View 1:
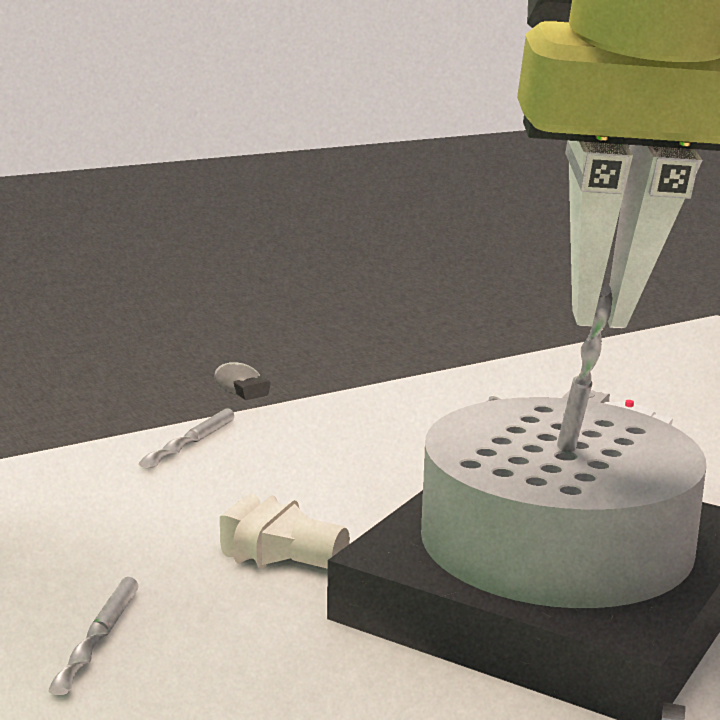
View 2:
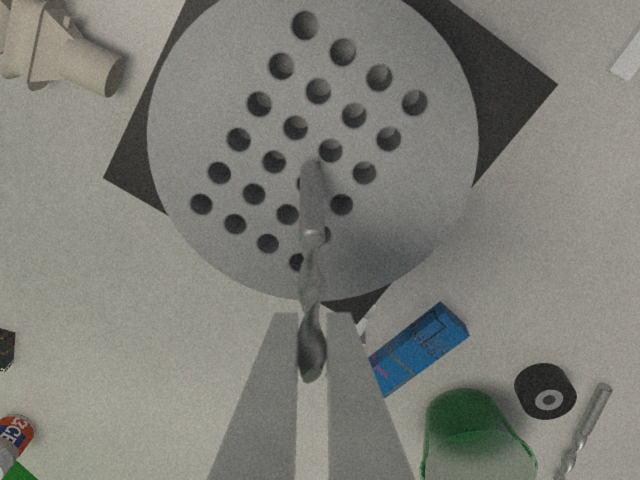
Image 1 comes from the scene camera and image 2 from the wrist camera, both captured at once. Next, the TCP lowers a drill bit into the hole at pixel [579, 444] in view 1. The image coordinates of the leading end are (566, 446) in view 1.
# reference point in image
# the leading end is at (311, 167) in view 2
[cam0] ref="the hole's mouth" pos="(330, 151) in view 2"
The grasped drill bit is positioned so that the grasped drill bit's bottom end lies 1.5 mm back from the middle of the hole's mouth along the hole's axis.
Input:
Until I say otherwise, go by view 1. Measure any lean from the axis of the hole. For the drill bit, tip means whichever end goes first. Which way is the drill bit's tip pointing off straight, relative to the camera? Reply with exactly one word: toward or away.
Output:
away

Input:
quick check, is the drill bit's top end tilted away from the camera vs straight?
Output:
no

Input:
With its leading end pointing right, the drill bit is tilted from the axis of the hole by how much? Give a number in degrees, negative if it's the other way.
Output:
-7

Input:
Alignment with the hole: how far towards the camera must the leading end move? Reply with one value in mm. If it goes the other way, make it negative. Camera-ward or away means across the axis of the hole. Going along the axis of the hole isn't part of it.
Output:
-8

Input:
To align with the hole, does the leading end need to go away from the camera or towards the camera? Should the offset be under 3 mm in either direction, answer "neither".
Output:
Away

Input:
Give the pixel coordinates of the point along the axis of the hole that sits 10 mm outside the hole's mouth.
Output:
(580, 425)

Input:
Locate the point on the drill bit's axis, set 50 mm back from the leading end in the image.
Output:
(585, 369)

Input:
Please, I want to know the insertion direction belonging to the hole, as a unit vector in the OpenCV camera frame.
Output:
[-0.02, 0.94, 0.34]

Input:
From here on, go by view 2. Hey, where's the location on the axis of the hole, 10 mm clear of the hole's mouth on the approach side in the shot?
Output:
(330, 157)

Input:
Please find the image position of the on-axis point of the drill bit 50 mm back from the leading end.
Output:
(311, 255)

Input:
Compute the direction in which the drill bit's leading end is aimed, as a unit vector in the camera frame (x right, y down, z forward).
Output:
[-0.01, -0.71, 0.70]

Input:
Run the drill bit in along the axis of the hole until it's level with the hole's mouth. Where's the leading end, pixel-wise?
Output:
(311, 166)

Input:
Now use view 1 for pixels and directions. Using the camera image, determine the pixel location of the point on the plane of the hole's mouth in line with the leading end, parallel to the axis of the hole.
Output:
(565, 449)
